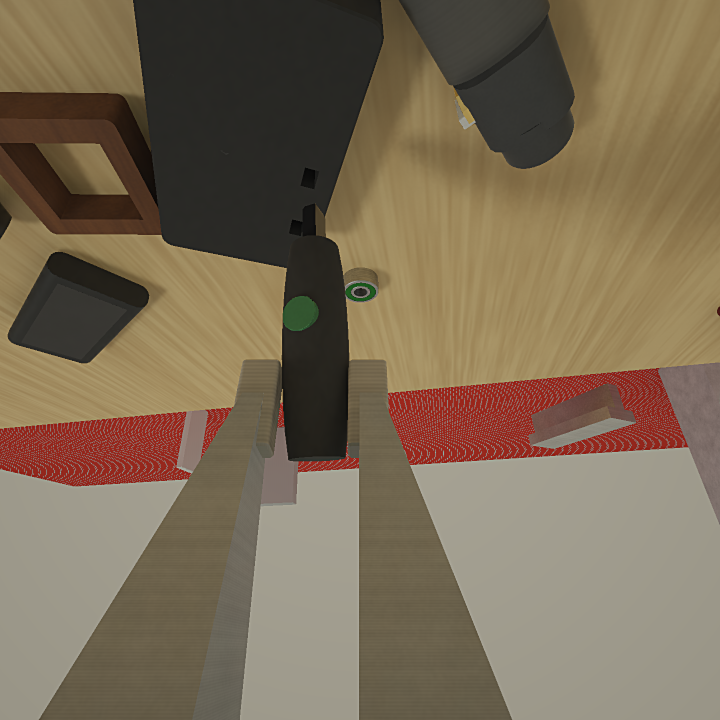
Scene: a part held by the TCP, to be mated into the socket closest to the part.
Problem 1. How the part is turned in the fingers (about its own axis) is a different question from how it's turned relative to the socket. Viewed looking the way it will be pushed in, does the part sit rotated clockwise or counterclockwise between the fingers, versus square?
counterclockwise
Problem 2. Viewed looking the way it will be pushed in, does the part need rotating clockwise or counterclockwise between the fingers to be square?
clockwise
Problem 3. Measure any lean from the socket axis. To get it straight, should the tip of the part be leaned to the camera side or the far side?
Lean it 9° to the far side.
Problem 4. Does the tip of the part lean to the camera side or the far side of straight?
It leans to the camera side, by 9°.
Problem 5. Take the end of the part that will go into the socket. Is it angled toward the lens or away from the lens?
Toward the lens
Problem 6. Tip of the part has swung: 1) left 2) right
1
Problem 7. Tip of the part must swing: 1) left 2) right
2
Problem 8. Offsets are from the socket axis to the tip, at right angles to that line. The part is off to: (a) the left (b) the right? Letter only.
b
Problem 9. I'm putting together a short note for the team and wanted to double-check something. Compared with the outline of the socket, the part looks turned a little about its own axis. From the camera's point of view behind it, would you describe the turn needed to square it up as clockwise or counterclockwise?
Clockwise
